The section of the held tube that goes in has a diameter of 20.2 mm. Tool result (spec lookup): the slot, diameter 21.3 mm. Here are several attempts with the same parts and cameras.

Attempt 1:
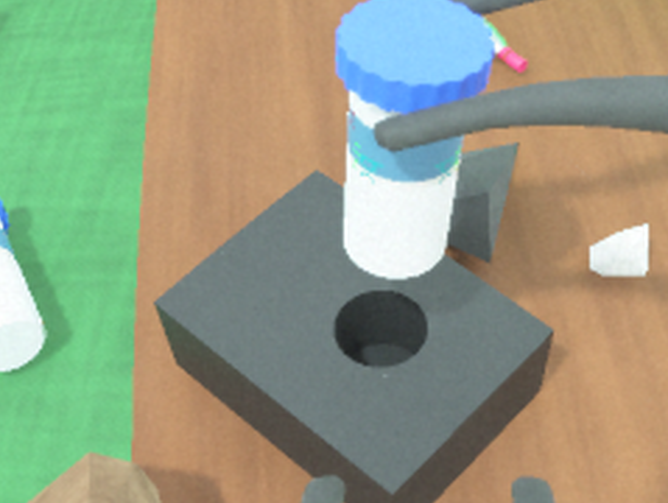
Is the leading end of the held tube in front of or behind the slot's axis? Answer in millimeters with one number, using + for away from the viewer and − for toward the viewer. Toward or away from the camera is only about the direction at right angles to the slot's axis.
-0.3
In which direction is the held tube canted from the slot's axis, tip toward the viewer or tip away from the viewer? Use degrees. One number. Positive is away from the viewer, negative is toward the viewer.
-2

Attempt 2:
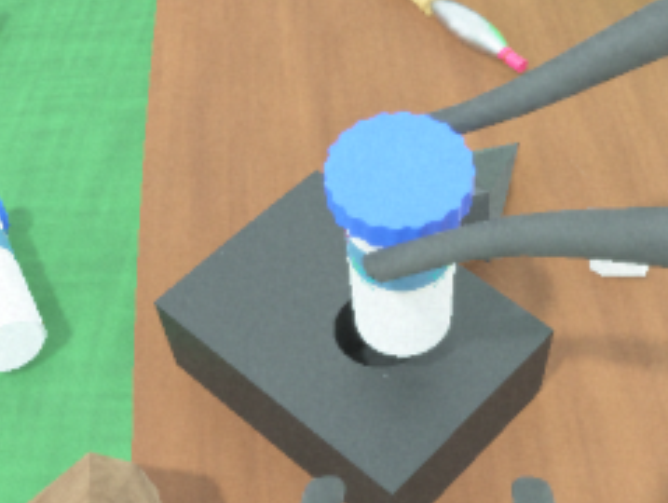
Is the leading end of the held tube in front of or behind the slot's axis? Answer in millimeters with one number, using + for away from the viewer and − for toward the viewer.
-4.9
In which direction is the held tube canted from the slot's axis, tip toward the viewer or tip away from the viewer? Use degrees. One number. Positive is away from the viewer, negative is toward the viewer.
6

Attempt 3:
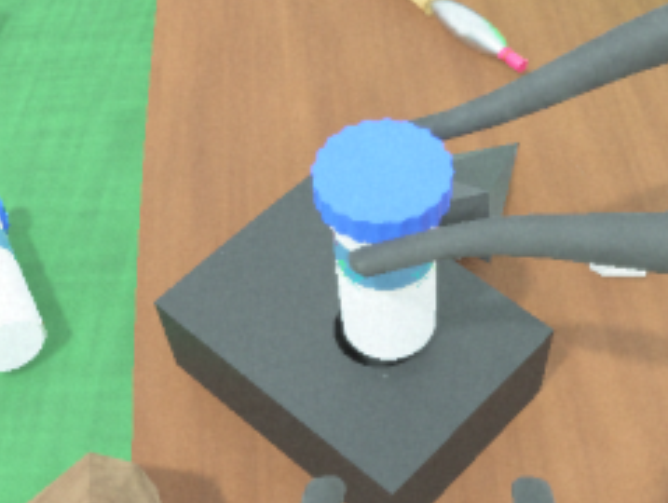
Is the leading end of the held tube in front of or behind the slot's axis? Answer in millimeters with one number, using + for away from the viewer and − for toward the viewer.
-0.6
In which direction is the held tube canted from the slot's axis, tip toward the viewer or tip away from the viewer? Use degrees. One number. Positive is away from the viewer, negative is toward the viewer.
2

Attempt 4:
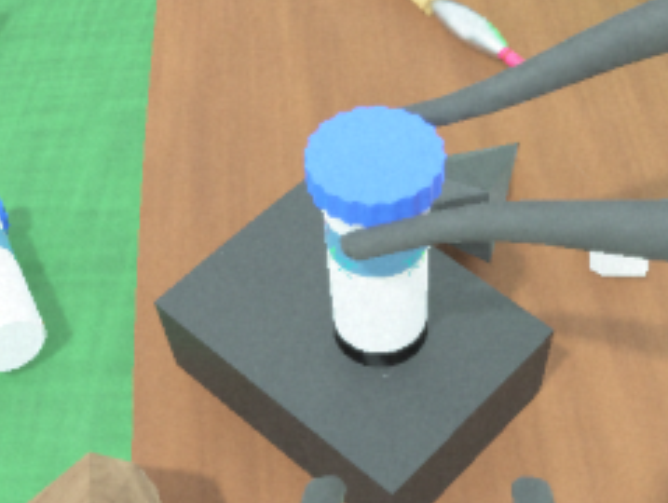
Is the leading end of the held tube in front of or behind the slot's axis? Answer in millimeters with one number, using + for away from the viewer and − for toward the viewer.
0.0
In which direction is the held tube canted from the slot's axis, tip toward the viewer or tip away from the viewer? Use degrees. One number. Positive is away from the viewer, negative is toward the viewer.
0

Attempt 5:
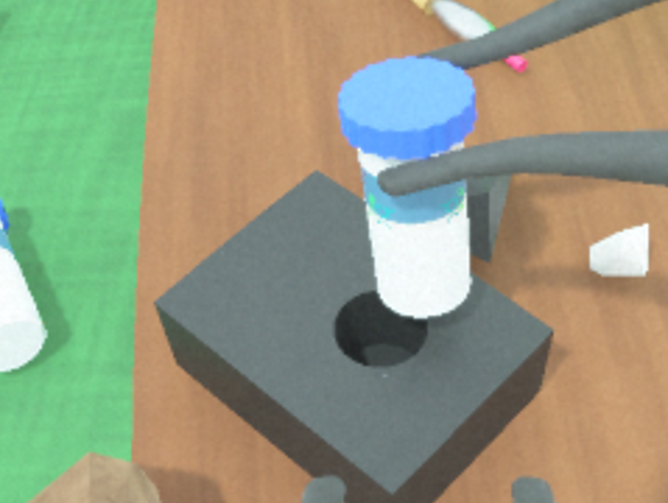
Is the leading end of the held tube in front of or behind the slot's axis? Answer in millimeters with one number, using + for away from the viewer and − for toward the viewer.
4.9
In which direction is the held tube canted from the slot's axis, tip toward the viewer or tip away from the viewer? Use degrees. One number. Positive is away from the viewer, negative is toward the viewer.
-8

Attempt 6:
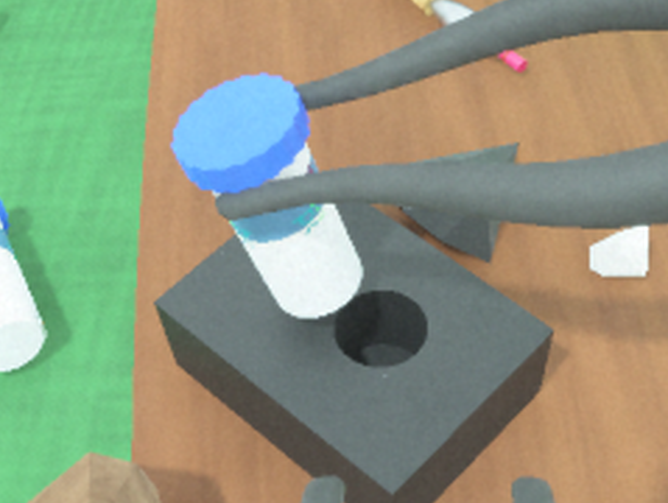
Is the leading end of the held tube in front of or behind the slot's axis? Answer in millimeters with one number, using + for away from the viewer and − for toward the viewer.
8.2
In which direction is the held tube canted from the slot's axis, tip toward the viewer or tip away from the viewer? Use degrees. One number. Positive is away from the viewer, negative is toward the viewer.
-2

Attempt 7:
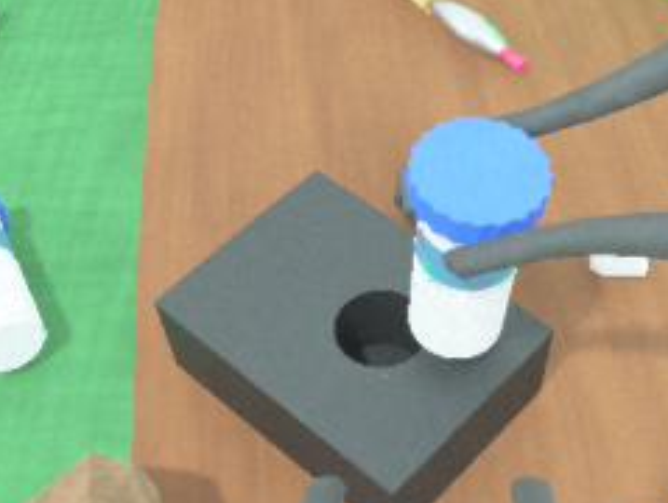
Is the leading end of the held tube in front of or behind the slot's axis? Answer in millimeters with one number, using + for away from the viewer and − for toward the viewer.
-2.0
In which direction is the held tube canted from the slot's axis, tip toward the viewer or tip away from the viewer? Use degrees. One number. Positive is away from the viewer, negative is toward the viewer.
4

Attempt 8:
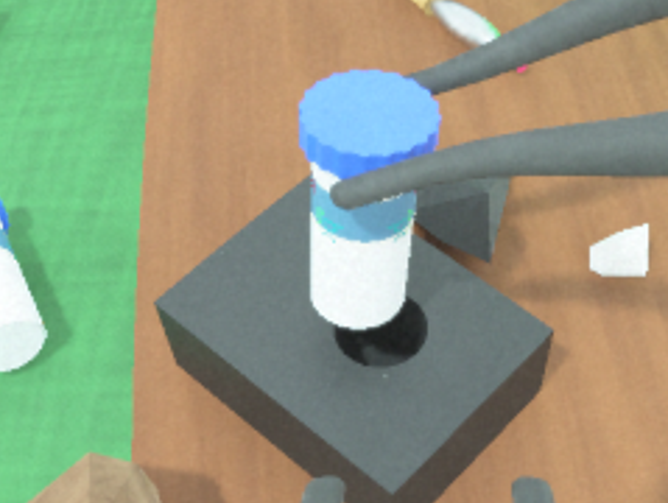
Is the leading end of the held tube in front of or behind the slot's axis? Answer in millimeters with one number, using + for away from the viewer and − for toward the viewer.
2.2
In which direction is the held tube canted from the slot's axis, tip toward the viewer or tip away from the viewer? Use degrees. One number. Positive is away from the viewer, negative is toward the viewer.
-4
